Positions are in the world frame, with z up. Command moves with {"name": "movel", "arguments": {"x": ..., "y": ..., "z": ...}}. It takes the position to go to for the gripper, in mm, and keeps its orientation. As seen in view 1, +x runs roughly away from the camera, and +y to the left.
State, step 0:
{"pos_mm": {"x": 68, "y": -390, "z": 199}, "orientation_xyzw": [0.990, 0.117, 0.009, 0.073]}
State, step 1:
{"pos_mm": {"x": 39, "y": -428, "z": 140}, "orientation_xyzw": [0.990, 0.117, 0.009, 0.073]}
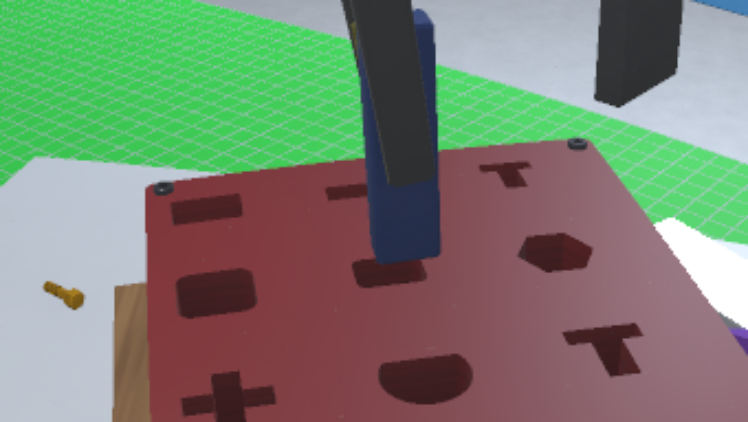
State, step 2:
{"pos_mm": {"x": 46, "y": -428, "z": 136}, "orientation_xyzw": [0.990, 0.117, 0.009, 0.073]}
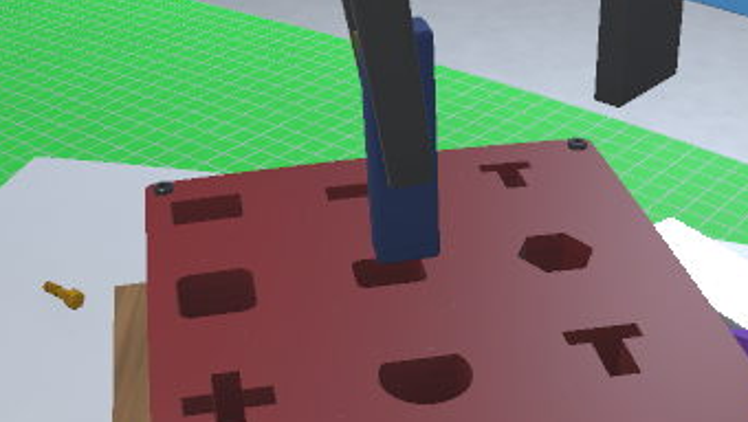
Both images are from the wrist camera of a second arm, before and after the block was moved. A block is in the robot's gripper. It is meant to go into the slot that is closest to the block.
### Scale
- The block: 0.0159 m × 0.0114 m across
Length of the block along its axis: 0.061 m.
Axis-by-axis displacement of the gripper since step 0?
{"x": -22, "y": -38, "z": -63}
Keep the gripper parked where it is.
{"name": "movel", "arguments": {"x": 46, "y": -428, "z": 136}}
